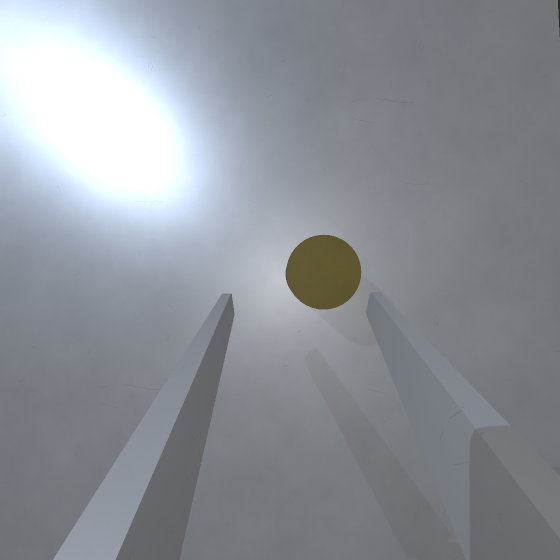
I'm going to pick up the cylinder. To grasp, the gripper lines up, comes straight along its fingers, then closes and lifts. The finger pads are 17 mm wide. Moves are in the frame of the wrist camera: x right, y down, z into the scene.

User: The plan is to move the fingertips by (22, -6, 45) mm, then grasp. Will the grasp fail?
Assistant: No
